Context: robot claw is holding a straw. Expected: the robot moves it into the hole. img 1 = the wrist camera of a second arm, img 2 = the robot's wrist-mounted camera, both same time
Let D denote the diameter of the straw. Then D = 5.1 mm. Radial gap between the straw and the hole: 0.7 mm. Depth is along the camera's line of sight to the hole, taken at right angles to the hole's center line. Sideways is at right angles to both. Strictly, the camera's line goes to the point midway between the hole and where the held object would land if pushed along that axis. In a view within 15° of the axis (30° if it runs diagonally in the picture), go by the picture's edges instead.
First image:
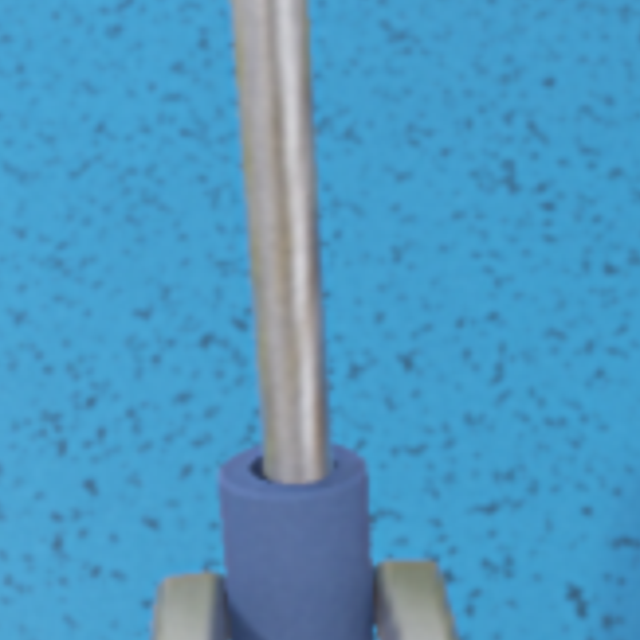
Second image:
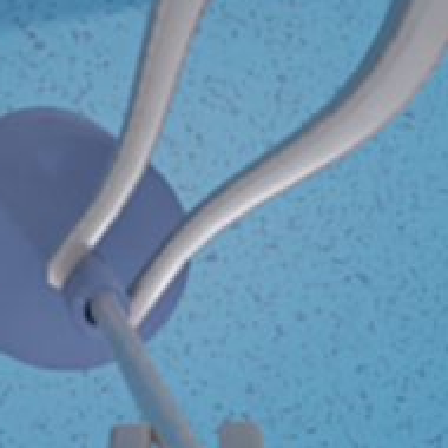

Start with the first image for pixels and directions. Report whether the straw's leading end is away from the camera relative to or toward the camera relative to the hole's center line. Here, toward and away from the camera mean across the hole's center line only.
toward
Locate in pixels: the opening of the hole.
(292, 465)
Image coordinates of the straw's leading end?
(298, 469)
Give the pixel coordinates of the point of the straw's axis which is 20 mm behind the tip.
(281, 199)
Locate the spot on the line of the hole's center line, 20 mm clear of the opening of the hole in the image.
(275, 197)
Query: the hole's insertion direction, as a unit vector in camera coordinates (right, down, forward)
[0.05, 0.94, 0.33]
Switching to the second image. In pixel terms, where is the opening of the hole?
(101, 311)
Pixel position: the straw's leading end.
(103, 304)
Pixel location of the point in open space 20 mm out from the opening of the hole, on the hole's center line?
(120, 349)
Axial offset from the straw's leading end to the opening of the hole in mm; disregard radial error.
0.2 mm
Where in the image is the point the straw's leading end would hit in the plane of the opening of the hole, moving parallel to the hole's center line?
(103, 304)
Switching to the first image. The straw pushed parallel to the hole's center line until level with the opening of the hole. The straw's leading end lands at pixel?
(298, 471)
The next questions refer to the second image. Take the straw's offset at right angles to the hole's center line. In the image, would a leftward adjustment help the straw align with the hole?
Yes
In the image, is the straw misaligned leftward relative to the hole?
No
